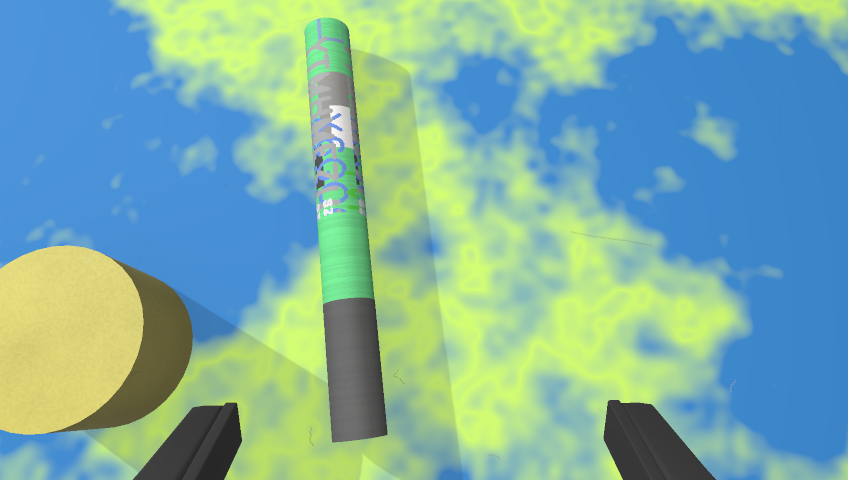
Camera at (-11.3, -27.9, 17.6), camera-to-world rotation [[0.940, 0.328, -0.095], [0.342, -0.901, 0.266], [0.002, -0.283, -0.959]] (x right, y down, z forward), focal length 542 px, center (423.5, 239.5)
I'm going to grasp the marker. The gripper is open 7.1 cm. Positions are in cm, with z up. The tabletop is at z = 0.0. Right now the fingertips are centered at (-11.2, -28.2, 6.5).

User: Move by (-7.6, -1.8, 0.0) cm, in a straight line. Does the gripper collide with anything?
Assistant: No
